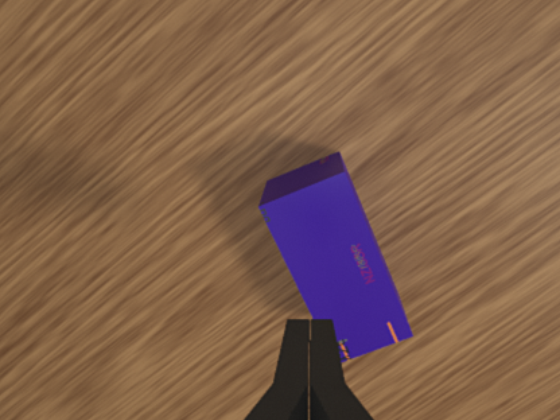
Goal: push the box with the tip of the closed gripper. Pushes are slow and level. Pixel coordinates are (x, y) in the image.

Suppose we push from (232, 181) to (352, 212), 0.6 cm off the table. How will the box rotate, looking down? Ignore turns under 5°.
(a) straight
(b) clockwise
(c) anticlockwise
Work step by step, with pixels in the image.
In the image, it goes mostly right.
The center of mass is at (337, 255). Projected to the push's height, it's at (336, 244).
The push's line passes above the center of mass.
Pushing right, above the center of mass, turns it clockwise.
Answer: b
